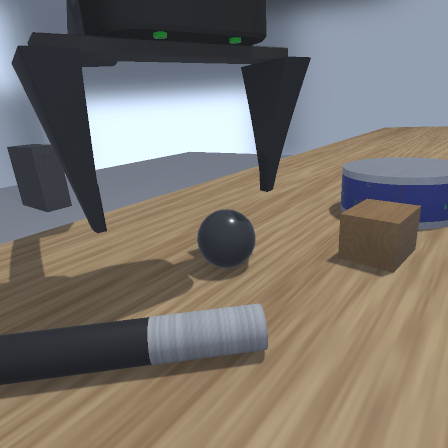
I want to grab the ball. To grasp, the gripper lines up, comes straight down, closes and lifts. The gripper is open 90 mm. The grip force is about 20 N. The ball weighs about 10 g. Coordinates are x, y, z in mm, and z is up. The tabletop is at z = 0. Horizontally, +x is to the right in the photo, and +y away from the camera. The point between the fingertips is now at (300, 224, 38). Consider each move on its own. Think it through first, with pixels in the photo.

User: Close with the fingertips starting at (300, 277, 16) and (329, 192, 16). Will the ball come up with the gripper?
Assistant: Open fingertips: (203, 216) and (261, 272)
Their height above the table: 16 mm
Way in: clear.
The fingers overlap it by 16 mm from their tips.
Width at the pads: 31 mm
Once gripped, the pads press on it head-on.
Weight: about 10 g
Center of mass: (226, 238), 0 mm horizontally from the middle of where it's gripped
The pads can hold that.
Answer: Yes

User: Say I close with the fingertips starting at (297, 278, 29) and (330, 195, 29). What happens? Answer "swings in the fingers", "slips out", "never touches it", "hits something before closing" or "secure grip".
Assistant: Open fingertips: (197, 197) and (261, 242)
Their height above the table: 29 mm
Way in: clear.
The fingers overlap it by 3 mm from their tips.
They meet a corner or a slope.
That's too steep for friction to hold.
Answer: slips out

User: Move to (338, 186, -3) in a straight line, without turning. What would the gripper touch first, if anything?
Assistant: Path of the gripper's tip: (195, 207) to (283, 318)
Height above the table: 38 mm to -3 mm
After 45 mm, a finger hits the marker at (150, 320).
Answer: The marker
